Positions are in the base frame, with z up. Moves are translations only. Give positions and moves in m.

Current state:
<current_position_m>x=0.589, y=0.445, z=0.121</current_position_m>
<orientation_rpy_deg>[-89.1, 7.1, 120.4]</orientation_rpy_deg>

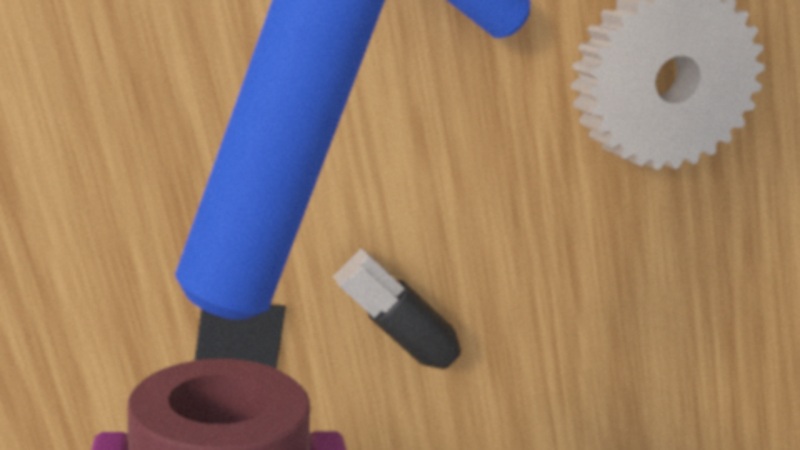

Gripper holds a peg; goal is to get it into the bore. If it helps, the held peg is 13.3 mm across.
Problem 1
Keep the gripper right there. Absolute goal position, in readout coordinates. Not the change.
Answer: x=0.589, y=0.445, z=0.121
